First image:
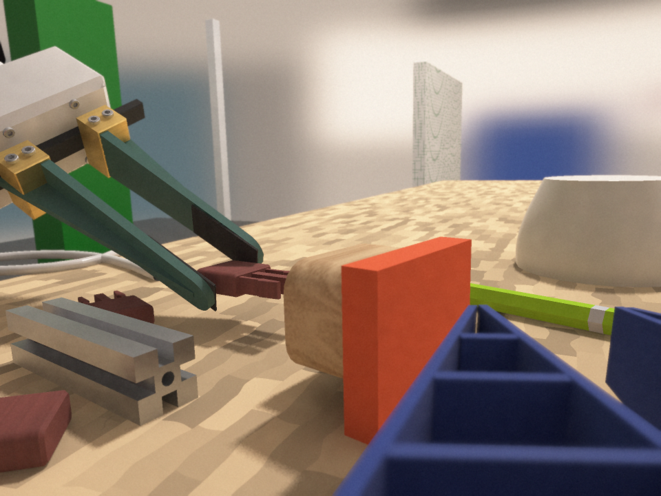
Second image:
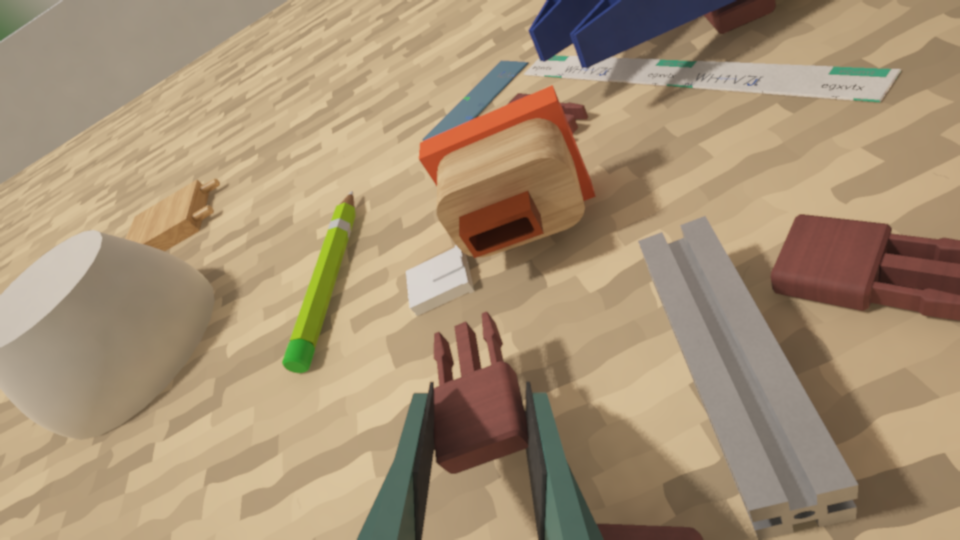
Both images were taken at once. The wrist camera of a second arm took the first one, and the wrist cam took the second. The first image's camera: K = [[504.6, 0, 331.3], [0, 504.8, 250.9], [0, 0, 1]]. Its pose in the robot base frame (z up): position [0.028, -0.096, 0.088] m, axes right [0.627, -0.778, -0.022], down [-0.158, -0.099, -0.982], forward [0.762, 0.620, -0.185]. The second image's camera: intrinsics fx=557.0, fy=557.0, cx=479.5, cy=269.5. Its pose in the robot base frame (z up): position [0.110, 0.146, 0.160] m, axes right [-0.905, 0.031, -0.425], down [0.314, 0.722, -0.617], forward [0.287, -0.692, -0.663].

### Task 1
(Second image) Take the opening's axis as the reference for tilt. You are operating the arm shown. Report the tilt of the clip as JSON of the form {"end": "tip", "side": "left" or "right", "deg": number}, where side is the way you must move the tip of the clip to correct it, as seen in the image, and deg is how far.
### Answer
{"end": "tip", "side": "right", "deg": 6.0}
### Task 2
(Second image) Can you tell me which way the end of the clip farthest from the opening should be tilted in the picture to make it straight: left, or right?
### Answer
Left
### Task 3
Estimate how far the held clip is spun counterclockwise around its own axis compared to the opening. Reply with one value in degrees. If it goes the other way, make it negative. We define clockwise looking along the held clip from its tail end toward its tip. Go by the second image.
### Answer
+0.2
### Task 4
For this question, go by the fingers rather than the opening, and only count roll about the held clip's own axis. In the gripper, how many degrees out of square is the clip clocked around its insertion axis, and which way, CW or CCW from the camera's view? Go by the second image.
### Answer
25.6° CCW
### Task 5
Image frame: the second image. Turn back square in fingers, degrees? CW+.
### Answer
+25.6°
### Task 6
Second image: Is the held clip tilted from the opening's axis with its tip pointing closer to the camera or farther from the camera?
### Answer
farther
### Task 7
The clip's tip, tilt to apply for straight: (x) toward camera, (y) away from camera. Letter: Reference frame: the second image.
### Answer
x
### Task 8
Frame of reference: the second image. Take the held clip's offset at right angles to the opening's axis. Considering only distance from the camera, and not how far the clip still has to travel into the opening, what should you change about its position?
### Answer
Move it closer to the camera
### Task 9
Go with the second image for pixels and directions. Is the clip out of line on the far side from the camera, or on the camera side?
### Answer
On the far side from the camera, 11.2 mm.
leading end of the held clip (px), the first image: (291, 285)
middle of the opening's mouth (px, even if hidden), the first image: (321, 293)
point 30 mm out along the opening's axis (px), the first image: (260, 281)
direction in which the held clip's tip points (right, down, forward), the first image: [0.84, 0.08, -0.53]
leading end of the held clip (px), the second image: (464, 328)
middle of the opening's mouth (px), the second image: (501, 234)
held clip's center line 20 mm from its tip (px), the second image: (473, 382)
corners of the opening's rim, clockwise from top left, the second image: (467, 237), (527, 215), (535, 231), (477, 252)
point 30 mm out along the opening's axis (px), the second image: (507, 304)
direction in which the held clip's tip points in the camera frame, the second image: [-0.13, -0.68, 0.72]
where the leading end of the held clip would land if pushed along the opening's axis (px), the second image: (463, 260)
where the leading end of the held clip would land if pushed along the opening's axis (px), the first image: (350, 297)
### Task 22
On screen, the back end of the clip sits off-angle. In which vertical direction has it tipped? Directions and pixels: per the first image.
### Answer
Down
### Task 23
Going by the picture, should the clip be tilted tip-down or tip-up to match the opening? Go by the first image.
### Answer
tip-down
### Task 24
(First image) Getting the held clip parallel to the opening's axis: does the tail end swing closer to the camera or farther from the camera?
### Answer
farther
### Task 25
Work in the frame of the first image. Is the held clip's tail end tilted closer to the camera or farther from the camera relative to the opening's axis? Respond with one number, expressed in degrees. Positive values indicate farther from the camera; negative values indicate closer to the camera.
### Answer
-6.0
